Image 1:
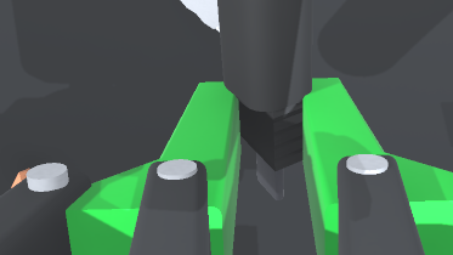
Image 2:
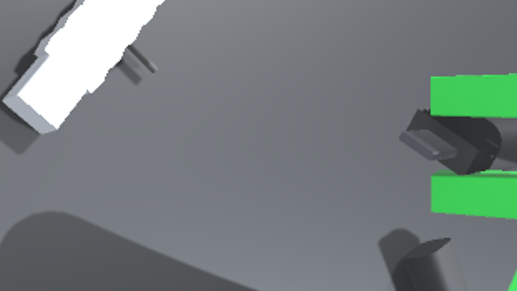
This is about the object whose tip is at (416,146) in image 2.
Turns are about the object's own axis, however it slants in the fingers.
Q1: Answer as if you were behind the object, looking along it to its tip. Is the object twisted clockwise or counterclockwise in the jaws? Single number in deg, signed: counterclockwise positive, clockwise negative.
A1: +30
